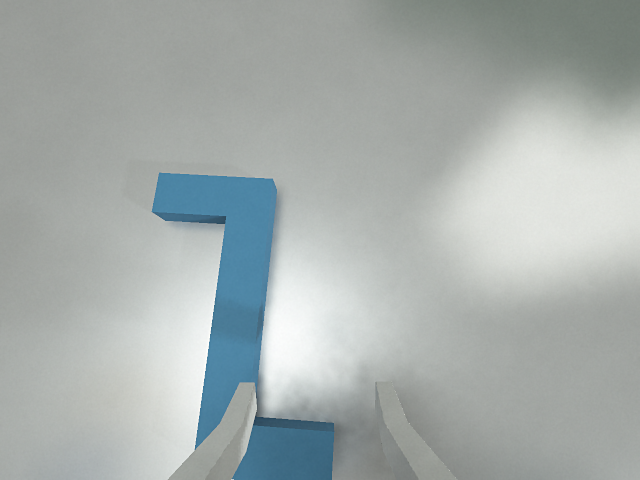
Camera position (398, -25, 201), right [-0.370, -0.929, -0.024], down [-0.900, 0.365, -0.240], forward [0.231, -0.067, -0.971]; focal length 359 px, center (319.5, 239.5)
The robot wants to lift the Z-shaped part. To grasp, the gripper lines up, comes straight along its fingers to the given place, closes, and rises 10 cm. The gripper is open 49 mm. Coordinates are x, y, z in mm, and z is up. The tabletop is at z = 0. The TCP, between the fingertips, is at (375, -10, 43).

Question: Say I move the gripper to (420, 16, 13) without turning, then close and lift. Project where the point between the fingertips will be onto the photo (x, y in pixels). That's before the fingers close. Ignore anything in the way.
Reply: (237, 318)

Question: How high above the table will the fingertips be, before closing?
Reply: 13 mm

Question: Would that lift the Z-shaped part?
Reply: Yes.

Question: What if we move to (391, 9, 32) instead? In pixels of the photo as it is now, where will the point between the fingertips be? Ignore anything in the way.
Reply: (263, 372)

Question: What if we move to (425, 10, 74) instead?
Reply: (206, 292)

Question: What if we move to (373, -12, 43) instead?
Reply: (321, 397)

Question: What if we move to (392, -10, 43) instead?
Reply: (300, 355)
